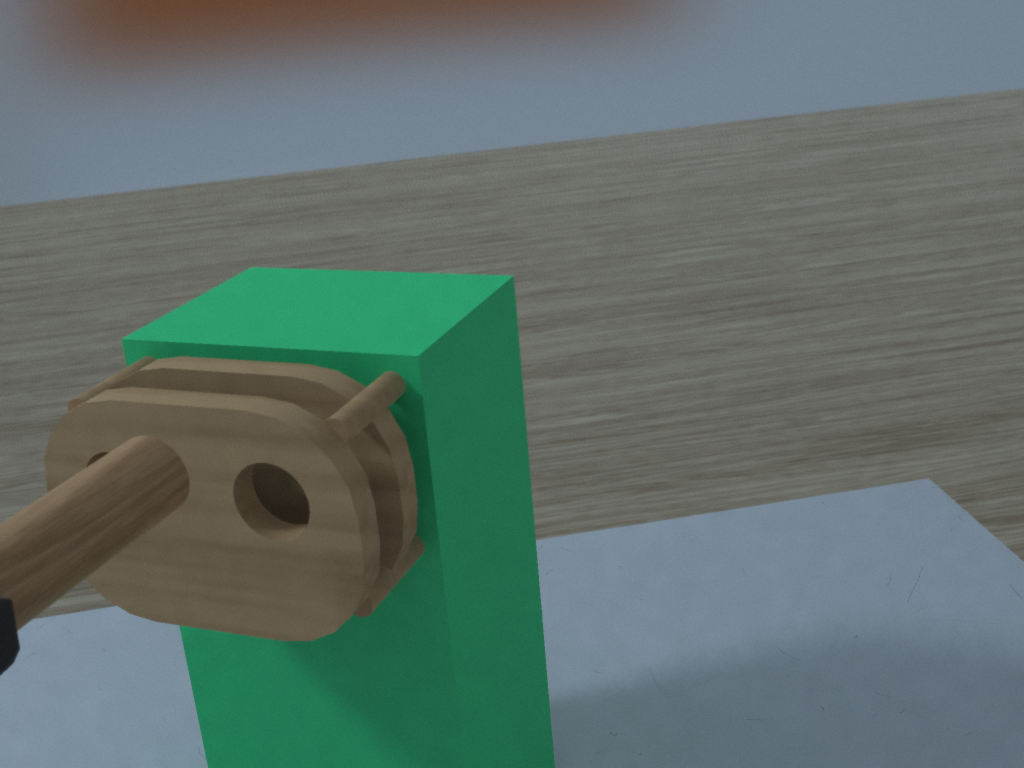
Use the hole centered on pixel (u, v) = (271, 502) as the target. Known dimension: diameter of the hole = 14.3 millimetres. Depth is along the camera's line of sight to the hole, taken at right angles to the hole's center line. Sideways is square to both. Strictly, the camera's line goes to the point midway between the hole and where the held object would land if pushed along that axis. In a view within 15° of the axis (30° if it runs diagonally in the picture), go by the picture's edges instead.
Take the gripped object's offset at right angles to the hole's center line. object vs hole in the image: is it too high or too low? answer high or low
high
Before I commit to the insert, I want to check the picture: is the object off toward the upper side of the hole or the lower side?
It's off toward the upper side in the picture.
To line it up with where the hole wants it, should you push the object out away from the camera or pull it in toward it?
Pull in
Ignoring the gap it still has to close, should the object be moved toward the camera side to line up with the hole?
Yes
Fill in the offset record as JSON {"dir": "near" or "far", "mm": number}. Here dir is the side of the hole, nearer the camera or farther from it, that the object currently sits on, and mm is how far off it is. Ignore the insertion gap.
{"dir": "far", "mm": 1.5}
